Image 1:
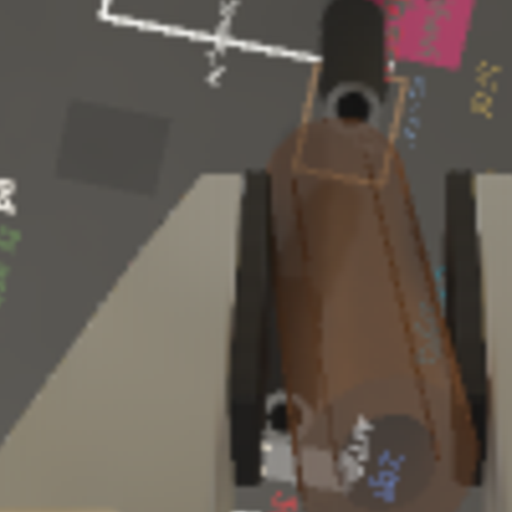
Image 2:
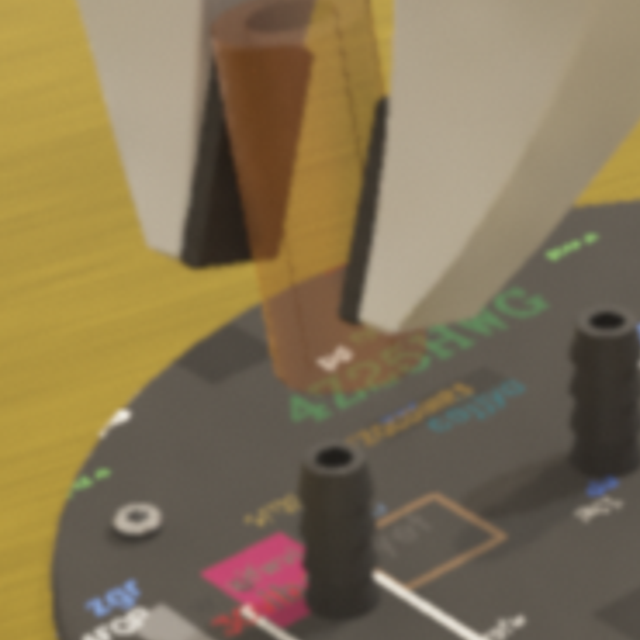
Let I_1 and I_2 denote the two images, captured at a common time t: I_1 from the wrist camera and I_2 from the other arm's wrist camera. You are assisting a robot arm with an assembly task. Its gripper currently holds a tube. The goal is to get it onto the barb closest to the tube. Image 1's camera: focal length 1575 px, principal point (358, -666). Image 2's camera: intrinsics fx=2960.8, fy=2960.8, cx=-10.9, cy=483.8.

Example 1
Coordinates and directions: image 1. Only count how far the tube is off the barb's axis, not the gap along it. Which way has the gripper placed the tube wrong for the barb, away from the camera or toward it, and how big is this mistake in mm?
Away from the camera, 0.9 mm.
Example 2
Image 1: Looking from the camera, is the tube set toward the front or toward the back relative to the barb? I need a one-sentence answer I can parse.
It is set toward the back.
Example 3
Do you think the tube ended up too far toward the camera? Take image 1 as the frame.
No
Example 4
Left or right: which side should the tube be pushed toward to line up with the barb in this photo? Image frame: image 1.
right
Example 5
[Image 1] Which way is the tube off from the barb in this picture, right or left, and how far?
Left, 1.7 mm
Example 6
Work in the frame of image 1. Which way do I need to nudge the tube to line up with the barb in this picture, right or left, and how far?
Right, 1.7 mm
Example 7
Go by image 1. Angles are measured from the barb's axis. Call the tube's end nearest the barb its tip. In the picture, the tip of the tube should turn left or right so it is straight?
right
